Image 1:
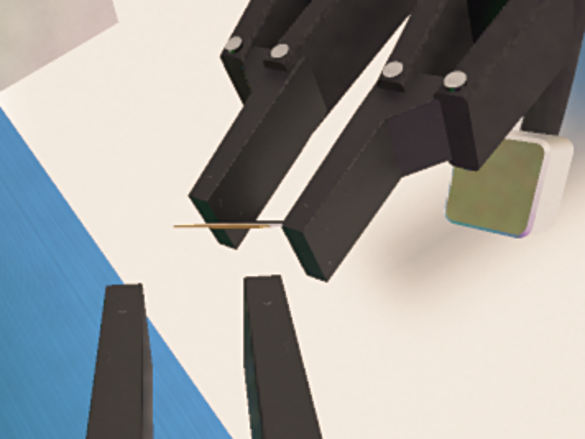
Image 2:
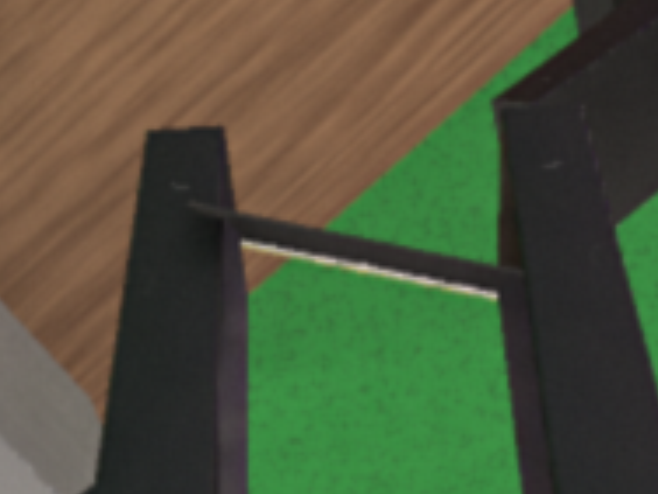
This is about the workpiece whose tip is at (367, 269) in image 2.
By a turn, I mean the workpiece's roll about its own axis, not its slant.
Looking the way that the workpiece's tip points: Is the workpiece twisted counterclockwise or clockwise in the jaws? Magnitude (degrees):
15 degrees clockwise
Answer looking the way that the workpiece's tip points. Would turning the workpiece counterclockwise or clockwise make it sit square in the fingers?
Counterclockwise
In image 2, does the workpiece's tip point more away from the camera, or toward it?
Away
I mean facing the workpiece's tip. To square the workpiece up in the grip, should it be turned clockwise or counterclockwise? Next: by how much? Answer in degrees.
15 degrees clockwise
